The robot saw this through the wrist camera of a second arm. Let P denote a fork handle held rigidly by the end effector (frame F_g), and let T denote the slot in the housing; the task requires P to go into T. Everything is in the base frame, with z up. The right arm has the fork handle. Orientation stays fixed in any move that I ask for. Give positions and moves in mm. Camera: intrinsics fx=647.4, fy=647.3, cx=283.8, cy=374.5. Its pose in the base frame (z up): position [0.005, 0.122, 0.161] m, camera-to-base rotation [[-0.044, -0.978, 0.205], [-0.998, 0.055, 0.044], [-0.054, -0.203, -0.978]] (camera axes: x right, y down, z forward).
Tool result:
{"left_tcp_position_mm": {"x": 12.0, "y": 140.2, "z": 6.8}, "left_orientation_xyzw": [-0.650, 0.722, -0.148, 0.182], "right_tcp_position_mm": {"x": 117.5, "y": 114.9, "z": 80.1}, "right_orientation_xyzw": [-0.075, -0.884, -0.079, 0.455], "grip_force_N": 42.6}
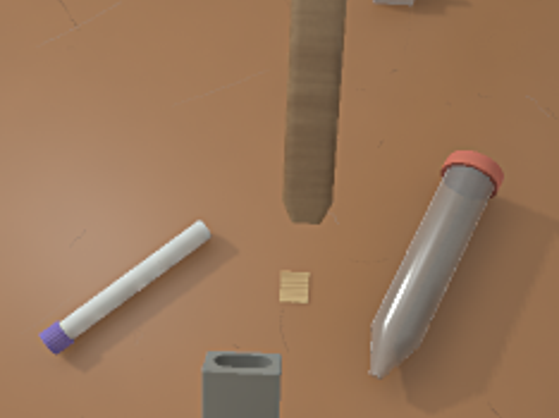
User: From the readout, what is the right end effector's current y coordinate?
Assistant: 114.9 mm
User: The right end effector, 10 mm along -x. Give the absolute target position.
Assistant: {"x": 107.5, "y": 114.9, "z": 80.1}
